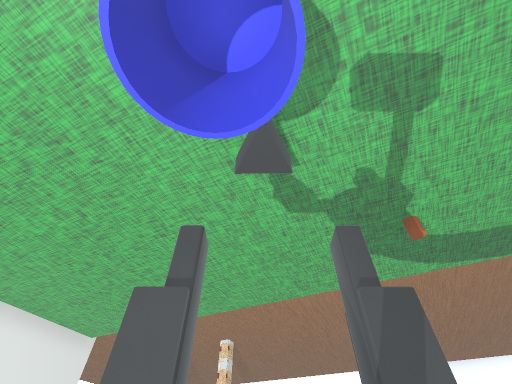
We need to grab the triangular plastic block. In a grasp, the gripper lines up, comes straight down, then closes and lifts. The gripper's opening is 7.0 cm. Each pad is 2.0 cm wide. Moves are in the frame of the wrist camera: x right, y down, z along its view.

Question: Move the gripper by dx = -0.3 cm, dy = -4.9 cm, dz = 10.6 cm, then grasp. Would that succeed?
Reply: Yes

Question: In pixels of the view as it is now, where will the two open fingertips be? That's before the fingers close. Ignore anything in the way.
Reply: (224, 165) and (297, 165)

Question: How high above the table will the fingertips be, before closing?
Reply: 1.0 cm

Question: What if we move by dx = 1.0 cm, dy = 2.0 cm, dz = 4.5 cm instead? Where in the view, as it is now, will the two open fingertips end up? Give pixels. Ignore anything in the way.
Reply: (231, 252) and (327, 252)

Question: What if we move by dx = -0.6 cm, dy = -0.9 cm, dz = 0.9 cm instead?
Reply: (199, 217) and (316, 217)

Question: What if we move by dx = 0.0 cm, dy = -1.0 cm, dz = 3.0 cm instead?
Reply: (215, 212) and (319, 212)

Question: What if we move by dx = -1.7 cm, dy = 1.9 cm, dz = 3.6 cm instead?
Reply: (191, 254) and (292, 253)
